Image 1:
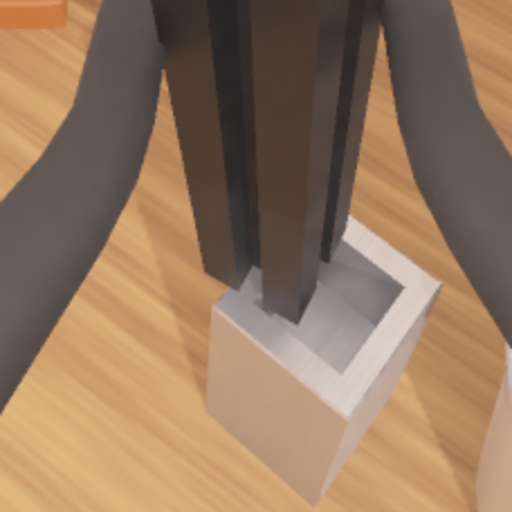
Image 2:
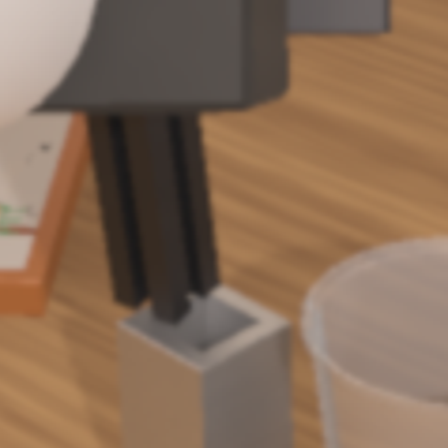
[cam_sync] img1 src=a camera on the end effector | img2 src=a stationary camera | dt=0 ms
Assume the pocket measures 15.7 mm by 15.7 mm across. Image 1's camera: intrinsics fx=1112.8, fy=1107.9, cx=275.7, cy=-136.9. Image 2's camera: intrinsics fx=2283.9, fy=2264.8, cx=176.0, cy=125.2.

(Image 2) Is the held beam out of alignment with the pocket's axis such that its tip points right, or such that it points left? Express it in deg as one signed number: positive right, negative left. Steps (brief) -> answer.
Tip at [167, 293]
30 mm back along its center line: [150, 168]
If it were straight, that would be at [163, 158]
The difference has a component of 13.3 px left
At about 5.35 px/mm, that's 13.3 / 5.35 = 2.5 mm
Its rear end leans asin(2.5 / 30) = 5° that way, so its tip points right
So: 5

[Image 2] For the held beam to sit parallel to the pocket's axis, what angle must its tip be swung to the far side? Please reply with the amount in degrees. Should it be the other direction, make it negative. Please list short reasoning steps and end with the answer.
Tip at [167, 293]
30 mm back along its center line: [150, 168]
If it were straight, that would be at [163, 158]
The difference has a component of 7.8 px to the near side
At about 2.54 px/mm, that's 7.8 / 2.54 = 3.1 mm
Its rear end leans asin(3.1 / 30) = 6° that way, so its tip points to the far side
So: -6

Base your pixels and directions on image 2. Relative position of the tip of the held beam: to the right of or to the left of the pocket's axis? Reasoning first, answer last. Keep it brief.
Tip at [167, 293], pocket at [204, 321]
Gap along the axis ≈ 2.6 mm
Pushed straight in, it lands at [168, 304]
Its miss has a component of 35.3 px left
Scale that way ≈ 5.18 px/mm
Offset = 35.3 / 5.18 = 6.8 mm
So: Left

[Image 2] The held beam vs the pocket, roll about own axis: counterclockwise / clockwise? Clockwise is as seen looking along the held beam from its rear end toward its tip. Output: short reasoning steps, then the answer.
Across its tip, its midline runs from [137, 281] to [198, 305]
Matched to the pocket, that would run from [142, 278] to [194, 308]
So it's rolled about 10° counterclockwise
So: Counterclockwise

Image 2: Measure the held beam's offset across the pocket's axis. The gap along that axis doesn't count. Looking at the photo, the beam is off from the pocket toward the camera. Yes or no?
No

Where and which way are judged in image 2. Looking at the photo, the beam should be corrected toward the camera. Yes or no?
Yes
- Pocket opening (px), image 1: [329, 294]
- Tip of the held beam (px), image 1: [276, 251]
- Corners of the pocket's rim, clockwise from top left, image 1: [318, 220], [405, 287], [341, 375], [252, 302]
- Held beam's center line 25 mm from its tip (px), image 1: [275, 194]
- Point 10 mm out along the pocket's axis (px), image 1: [336, 267]
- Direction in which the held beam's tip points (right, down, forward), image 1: [0.00, 0.57, 0.82]
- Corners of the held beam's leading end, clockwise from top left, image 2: [113, 302], [160, 261], [221, 284], [175, 326]
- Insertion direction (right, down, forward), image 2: [0.03, 0.89, 0.46]
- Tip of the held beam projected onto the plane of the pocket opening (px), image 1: [274, 258]

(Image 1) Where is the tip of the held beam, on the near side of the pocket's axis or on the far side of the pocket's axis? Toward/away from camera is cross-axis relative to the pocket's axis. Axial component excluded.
Far side

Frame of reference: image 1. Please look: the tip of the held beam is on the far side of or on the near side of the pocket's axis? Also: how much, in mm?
3.2 mm to the far side

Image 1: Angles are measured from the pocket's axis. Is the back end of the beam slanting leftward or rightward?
It slants leftward.
